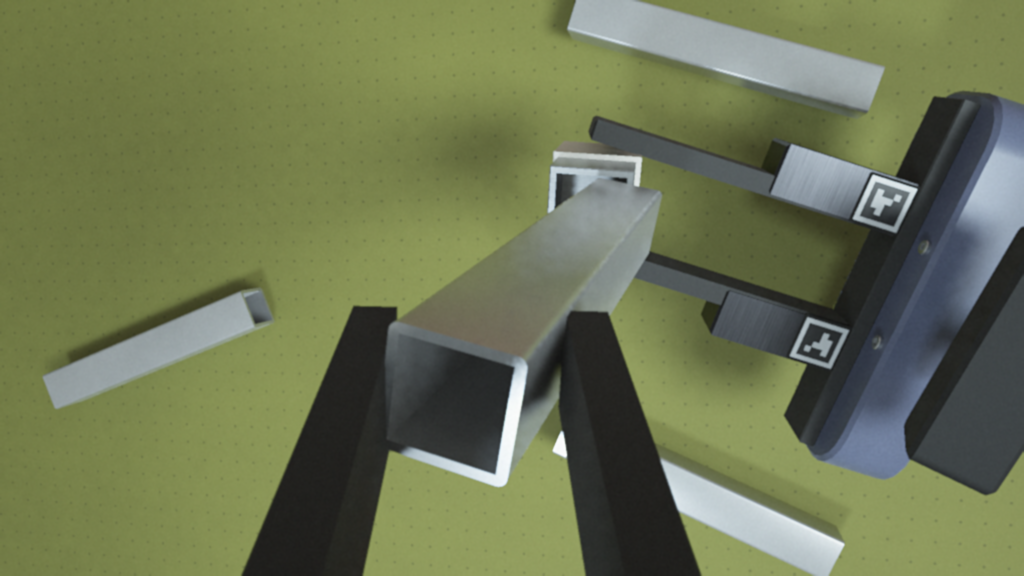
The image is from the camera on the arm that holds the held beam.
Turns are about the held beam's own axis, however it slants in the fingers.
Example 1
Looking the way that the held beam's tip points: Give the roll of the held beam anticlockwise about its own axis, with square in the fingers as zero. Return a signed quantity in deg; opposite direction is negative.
-7
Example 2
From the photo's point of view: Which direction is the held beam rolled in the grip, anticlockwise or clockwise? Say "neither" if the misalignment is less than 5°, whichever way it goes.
clockwise
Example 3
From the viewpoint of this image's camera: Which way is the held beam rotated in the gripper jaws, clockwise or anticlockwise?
clockwise
